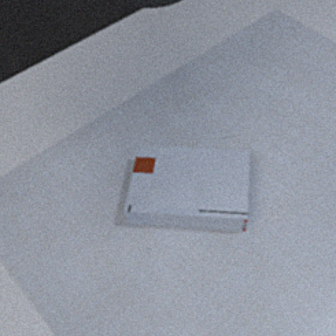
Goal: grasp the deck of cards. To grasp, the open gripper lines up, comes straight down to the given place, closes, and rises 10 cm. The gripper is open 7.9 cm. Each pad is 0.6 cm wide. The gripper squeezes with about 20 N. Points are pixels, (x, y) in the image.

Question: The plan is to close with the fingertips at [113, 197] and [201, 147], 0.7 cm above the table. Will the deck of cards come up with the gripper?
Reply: No
